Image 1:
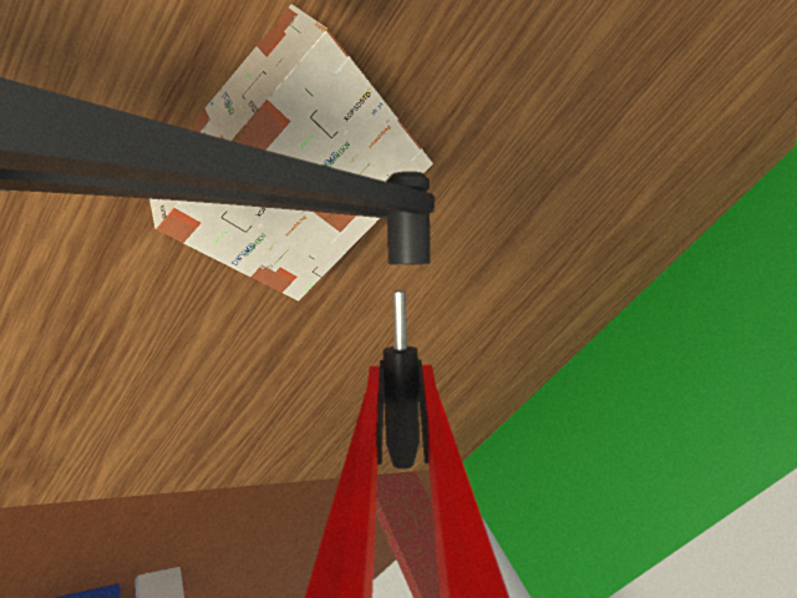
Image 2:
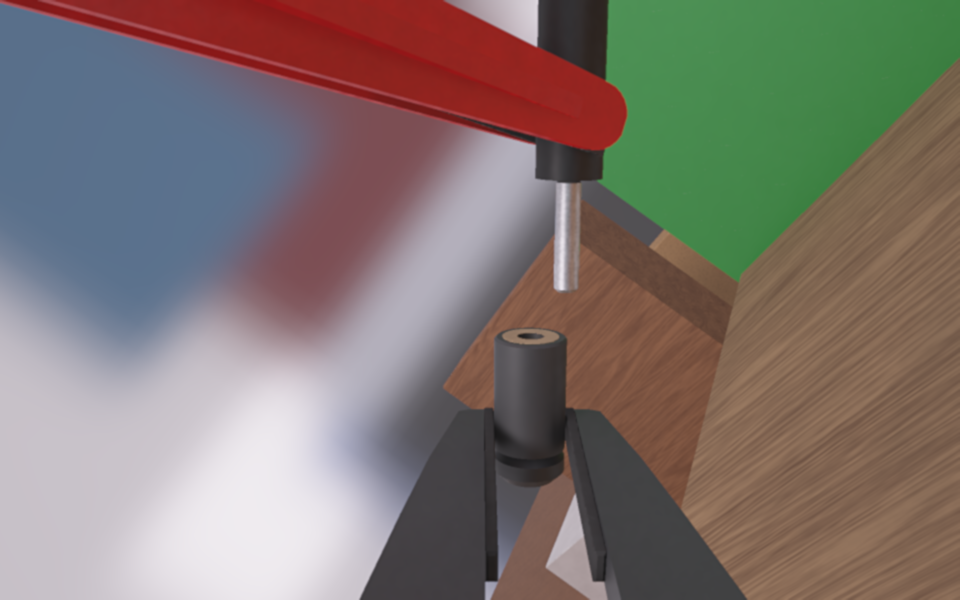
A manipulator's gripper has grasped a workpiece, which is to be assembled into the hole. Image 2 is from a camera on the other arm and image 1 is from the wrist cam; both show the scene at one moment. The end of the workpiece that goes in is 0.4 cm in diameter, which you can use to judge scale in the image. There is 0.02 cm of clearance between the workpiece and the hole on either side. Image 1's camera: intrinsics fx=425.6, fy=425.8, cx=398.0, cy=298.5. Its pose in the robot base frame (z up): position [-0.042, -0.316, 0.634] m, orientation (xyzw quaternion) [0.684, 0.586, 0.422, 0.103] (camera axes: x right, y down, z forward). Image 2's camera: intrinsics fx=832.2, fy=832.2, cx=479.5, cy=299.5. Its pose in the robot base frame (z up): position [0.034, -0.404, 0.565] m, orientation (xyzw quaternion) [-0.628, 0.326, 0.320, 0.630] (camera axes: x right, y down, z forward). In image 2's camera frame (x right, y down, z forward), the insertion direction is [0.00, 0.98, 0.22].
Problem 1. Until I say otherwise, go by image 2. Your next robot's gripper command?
Shift the workpiece 5.6 mm left. Then slide it straight in.
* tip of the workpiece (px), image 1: x=399, y=290
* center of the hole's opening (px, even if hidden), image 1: x=409, y=264
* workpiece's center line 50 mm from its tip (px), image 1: x=402, y=451
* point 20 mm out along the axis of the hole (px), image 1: x=410, y=333
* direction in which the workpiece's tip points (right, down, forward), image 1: [-0.02, -0.99, -0.12]
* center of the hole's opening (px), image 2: x=530, y=336
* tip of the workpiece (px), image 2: x=566, y=291
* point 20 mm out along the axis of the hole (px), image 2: x=532, y=214
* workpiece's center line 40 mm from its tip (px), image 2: x=572, y=30
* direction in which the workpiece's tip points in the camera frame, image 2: [0.00, 0.98, 0.22]
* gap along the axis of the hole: 7.7 mm
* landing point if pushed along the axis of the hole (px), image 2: x=565, y=337
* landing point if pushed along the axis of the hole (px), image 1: x=398, y=263
